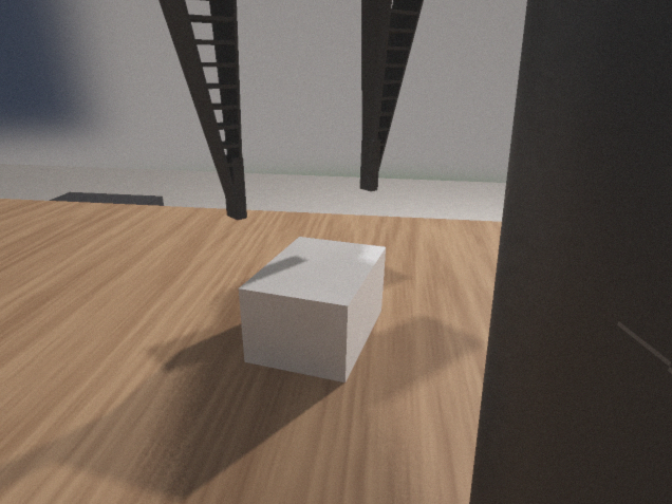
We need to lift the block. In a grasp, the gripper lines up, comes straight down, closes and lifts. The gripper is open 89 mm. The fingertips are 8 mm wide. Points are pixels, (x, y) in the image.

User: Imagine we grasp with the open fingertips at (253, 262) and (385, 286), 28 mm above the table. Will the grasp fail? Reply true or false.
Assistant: false
